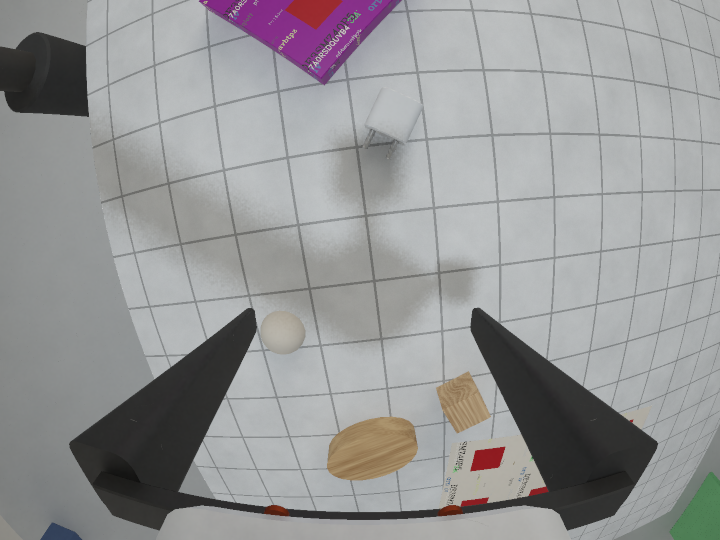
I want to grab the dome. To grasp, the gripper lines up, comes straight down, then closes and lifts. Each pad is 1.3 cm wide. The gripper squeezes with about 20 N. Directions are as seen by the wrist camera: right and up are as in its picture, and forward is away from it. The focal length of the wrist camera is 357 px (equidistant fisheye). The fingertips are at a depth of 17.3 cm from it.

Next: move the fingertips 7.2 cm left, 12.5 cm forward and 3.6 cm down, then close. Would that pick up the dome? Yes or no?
No

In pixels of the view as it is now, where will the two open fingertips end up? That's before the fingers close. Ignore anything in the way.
(220, 337) and (340, 341)

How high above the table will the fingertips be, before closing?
1.4 cm

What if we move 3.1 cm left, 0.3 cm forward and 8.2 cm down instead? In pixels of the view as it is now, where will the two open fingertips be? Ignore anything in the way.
(216, 454) and (405, 464)

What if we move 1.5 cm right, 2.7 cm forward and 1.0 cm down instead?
(294, 331) and (480, 329)
